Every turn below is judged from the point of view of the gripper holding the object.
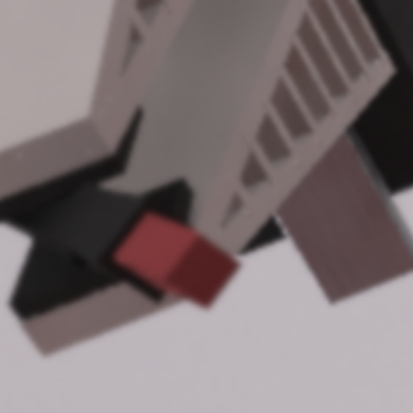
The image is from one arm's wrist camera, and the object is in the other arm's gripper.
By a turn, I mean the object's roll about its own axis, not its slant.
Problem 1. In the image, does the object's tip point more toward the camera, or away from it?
toward
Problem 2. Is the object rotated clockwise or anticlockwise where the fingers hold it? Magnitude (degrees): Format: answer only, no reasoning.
clockwise, 20.0 degrees
